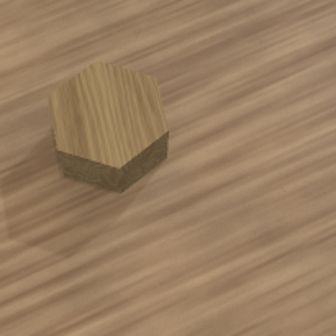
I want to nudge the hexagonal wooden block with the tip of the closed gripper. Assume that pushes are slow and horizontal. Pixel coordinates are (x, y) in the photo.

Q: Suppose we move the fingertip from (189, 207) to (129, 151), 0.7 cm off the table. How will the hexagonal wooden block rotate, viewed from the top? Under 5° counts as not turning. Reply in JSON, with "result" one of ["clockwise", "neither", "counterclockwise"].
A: {"result": "neither"}
